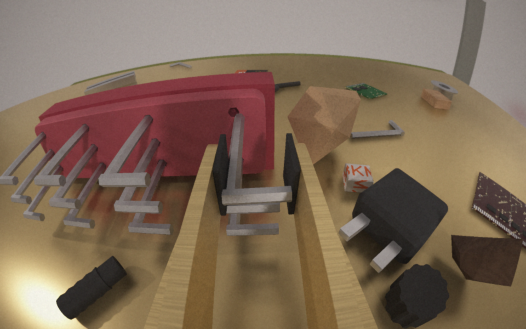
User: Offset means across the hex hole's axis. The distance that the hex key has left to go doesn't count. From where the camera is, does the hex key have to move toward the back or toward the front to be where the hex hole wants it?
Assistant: front
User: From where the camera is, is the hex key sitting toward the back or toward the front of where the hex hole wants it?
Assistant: back
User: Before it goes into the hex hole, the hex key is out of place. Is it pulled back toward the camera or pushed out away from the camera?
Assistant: Pushed out
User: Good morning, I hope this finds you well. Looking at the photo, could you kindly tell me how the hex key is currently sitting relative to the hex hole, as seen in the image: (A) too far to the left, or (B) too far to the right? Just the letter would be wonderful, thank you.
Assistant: B
